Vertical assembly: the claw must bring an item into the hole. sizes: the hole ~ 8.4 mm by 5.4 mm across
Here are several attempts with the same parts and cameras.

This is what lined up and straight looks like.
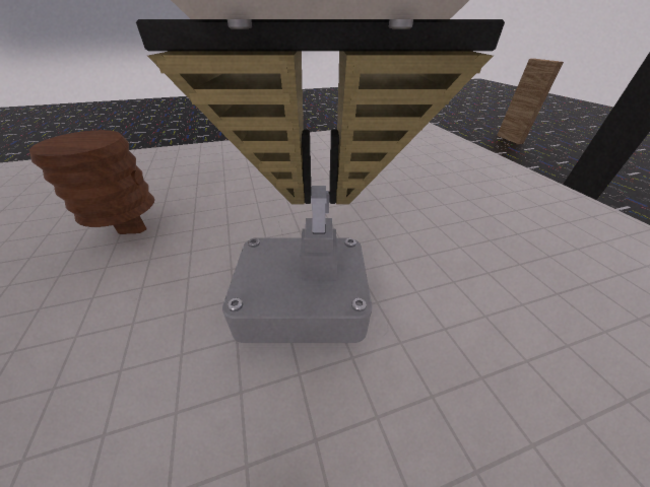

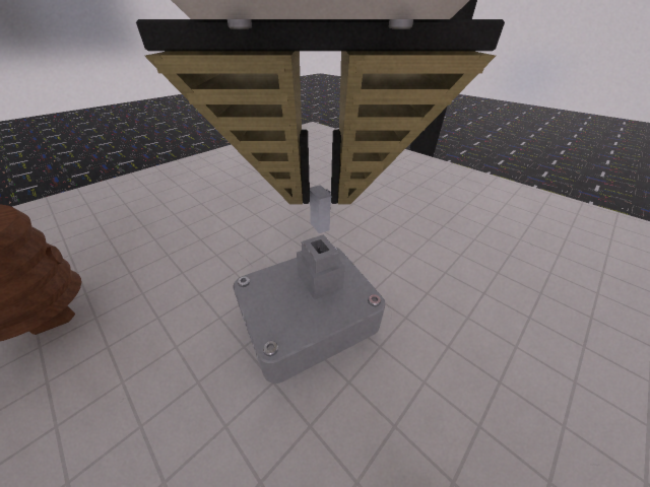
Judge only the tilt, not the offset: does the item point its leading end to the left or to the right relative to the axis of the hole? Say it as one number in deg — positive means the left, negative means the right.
0

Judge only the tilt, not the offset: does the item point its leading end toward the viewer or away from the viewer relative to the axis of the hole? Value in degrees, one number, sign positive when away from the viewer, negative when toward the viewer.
0

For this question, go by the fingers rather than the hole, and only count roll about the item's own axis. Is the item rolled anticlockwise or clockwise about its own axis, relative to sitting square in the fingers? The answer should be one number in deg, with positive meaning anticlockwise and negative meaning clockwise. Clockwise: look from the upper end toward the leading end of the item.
28
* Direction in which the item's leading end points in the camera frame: [0.00, 0.76, 0.65]

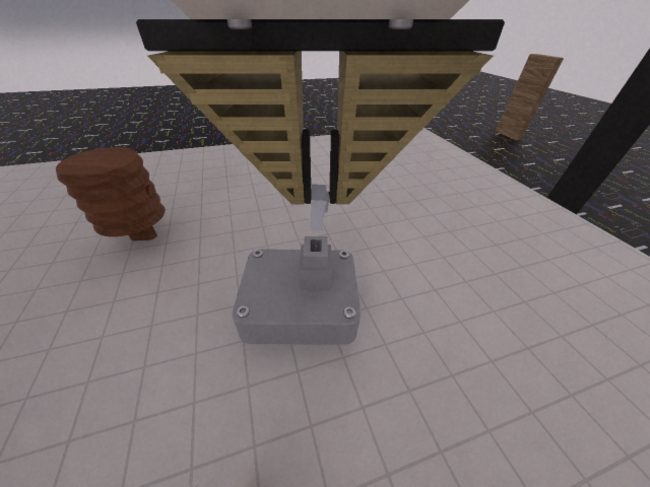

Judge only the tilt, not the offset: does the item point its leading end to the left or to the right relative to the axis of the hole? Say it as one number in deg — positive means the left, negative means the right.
3

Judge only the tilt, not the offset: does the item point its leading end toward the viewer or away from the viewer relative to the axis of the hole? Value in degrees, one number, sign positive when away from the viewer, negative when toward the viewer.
6

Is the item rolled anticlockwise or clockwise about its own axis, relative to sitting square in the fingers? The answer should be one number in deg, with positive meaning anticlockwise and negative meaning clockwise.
0
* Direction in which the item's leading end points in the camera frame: [-0.07, 0.66, 0.75]
